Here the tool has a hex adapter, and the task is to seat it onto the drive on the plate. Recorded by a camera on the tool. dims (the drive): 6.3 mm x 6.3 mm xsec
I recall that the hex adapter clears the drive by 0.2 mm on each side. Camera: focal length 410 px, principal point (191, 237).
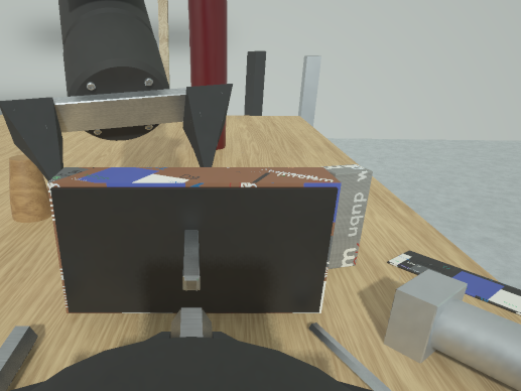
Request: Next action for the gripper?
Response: It's lined up and straight, so guide it straight on.

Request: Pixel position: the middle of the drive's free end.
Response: (191, 284)

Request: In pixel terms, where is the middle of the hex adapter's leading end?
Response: (191, 321)

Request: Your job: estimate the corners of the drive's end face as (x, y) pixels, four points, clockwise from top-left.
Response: (184, 278), (198, 278), (198, 290), (184, 290)

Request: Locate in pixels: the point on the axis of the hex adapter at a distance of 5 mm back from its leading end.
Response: (191, 331)

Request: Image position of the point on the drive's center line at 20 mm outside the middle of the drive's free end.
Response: (191, 316)

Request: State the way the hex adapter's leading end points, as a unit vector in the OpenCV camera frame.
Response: [0.00, -0.41, 0.91]

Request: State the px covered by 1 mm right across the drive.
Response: 2.7

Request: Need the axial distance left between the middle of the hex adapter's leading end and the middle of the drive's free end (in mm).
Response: 22.9

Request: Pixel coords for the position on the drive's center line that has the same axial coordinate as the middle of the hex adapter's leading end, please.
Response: (191, 321)

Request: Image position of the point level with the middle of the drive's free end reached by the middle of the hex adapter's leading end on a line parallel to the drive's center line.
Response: (191, 284)

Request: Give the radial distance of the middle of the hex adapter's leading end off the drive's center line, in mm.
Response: 0.0
